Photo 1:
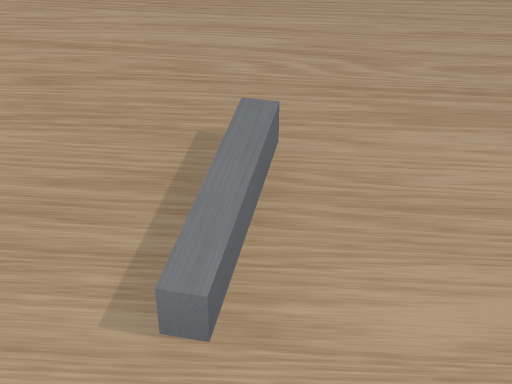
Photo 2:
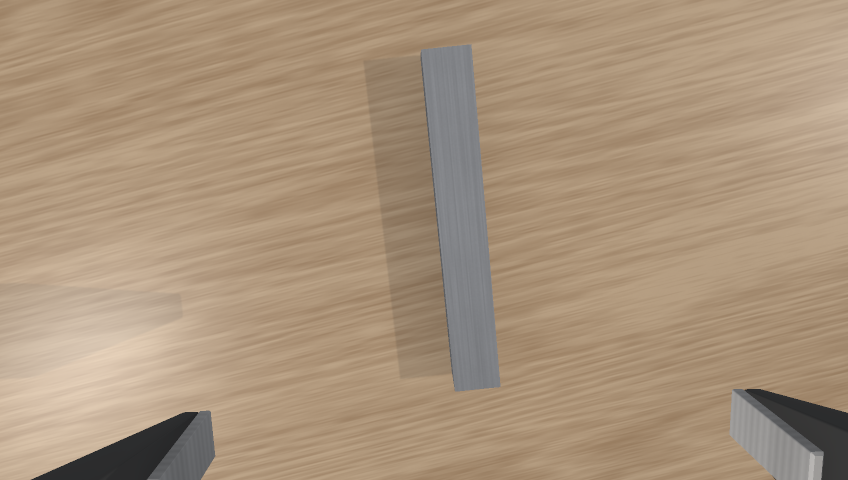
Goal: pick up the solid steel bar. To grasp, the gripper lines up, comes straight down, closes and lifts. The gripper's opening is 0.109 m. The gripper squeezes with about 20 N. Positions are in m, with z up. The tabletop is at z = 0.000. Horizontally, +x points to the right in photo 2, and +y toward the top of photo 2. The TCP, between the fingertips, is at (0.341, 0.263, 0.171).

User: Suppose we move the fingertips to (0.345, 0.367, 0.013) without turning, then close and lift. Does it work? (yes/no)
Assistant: no
